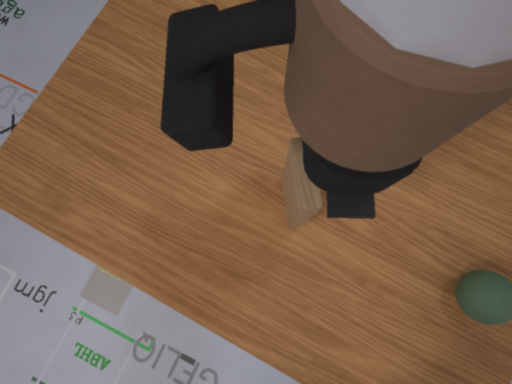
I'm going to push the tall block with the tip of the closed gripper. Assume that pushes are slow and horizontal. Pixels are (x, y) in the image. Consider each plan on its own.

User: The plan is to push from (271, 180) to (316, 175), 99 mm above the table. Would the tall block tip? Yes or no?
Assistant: Yes

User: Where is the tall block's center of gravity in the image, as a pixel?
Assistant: (297, 189)

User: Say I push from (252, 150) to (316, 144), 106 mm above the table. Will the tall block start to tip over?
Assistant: Yes.
